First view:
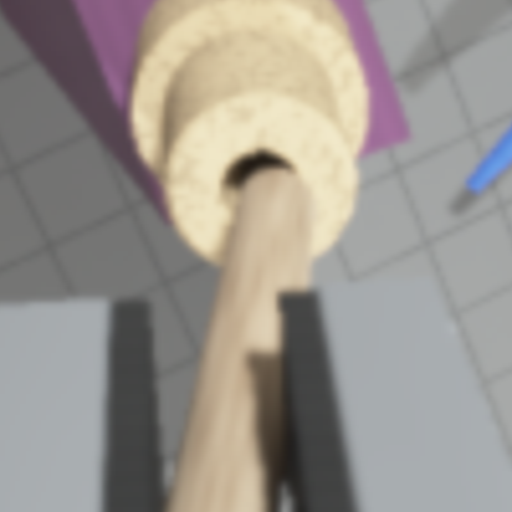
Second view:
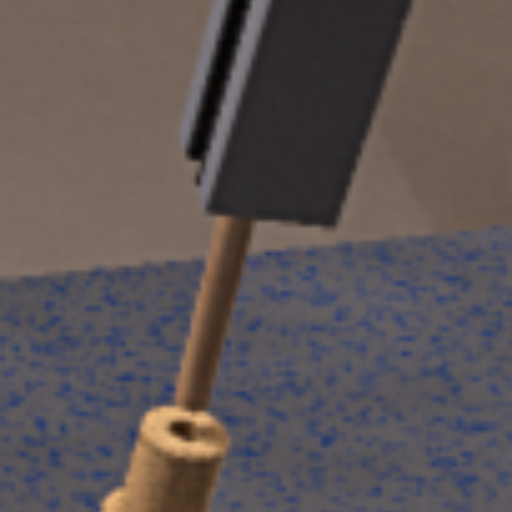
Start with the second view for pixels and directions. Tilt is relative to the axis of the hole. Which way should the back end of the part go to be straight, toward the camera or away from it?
Away from the camera, by 7°.

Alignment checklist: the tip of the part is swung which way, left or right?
right

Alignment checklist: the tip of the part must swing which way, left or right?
left

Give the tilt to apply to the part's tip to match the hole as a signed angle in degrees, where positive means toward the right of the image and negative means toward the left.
-2°

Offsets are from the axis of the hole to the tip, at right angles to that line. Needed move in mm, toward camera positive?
0.7 mm
